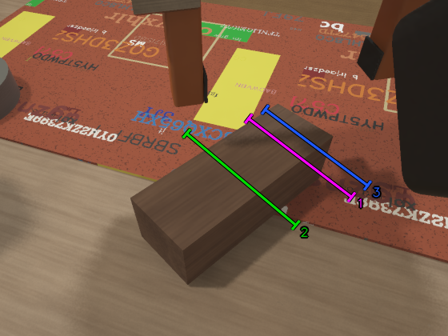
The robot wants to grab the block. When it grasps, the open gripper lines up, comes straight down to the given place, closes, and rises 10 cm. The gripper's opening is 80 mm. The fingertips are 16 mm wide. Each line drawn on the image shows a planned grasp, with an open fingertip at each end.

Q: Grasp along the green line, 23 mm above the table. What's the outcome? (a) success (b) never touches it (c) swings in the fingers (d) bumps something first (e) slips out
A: a
